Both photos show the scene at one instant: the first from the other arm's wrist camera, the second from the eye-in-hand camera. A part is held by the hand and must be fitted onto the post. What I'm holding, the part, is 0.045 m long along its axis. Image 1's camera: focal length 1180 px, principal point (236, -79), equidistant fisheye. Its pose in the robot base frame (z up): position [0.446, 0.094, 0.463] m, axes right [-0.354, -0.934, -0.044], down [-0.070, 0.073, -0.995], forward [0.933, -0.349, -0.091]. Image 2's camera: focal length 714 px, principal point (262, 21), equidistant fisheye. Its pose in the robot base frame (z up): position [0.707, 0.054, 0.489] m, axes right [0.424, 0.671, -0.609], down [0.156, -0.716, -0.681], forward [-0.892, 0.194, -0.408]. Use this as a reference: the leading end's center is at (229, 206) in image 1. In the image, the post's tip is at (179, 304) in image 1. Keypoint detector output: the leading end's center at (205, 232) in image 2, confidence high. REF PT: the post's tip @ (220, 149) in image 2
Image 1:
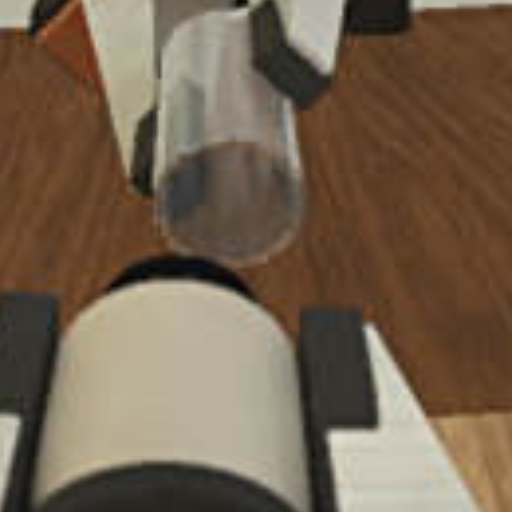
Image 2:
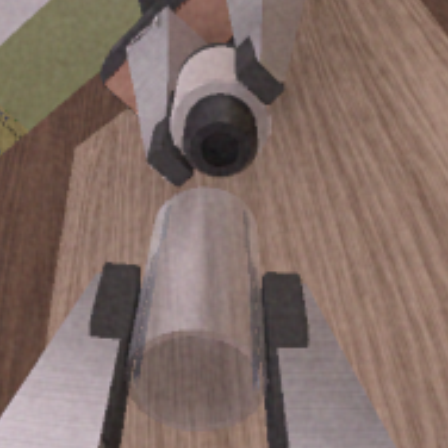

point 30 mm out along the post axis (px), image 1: (184, 178)
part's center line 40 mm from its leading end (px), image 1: (223, 78)
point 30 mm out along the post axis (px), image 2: (219, 216)
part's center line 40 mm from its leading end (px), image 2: (197, 363)
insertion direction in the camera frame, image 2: [-0.05, -0.26, 0.97]
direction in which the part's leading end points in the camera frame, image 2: [-0.04, -0.23, 0.97]
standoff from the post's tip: 26.5 mm
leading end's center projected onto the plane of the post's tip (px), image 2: (208, 172)
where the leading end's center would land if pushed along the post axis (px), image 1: (232, 321)
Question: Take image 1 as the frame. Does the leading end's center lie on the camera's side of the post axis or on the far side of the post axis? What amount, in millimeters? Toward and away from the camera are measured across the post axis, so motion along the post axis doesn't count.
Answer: far side, 2.4 mm
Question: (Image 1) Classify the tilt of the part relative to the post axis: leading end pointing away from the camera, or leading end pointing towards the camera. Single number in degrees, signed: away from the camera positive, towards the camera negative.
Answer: +1.6
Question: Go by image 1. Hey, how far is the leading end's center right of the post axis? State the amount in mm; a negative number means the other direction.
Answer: +6.0
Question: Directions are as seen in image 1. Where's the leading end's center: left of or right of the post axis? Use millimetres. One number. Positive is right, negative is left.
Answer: +6.0
